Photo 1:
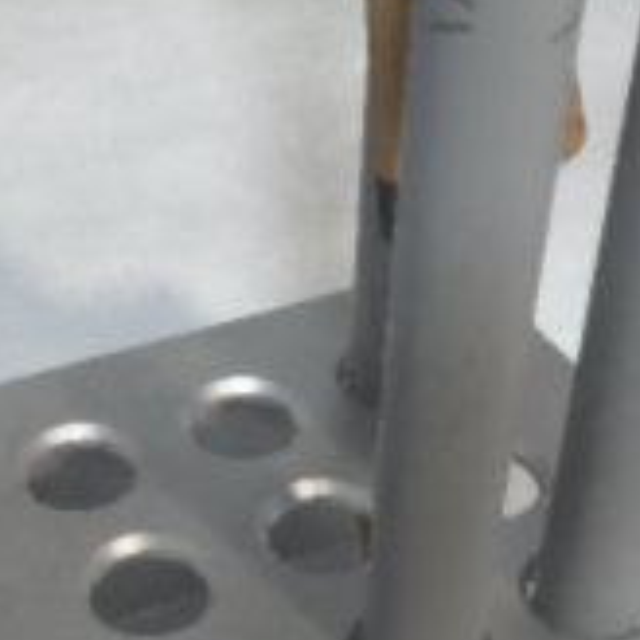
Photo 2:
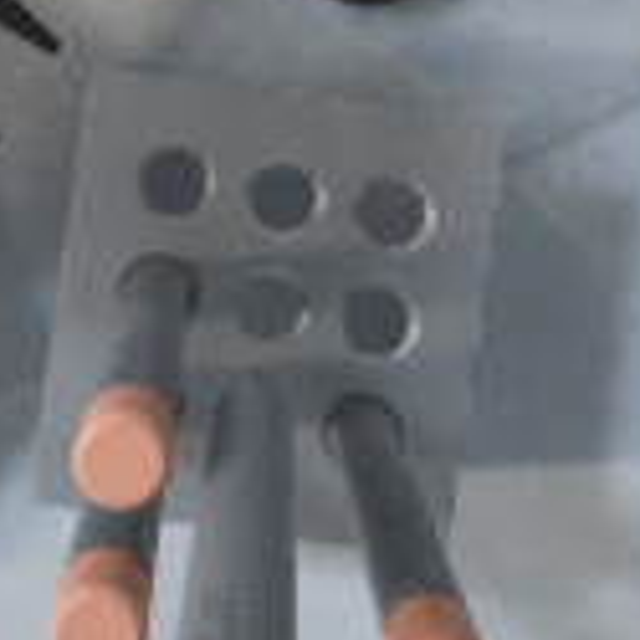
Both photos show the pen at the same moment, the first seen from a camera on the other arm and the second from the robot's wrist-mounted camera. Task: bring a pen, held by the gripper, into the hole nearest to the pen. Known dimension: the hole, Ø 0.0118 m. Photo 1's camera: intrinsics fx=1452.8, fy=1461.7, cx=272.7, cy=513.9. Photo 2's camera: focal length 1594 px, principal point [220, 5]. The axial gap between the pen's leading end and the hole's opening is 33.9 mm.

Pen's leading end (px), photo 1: [387, 237]
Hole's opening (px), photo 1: [324, 525]
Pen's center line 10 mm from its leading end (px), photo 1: [400, 132]
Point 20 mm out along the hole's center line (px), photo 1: [332, 365]
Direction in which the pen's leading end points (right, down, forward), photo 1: [-0.05, 0.72, 0.69]
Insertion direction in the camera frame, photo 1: [-0.01, 0.74, 0.68]
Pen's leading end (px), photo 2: [257, 371]
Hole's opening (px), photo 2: [268, 308]
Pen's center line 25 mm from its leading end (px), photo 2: [253, 416]
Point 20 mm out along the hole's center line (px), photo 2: [272, 332]
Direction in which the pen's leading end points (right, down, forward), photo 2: [0.04, -0.02, 1.00]
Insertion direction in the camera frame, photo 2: [0.00, 0.00, 1.00]
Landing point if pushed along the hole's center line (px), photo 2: [252, 326]
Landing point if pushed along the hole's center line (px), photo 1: [365, 528]
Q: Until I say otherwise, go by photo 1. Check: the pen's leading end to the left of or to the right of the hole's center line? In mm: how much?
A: 4 mm right
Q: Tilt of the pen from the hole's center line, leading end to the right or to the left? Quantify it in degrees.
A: 2° left
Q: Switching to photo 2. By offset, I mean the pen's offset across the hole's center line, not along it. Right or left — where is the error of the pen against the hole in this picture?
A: Left
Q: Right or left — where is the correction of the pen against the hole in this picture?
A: Right
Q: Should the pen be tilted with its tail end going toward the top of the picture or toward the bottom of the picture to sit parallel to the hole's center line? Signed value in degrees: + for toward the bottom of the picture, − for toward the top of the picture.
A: -1
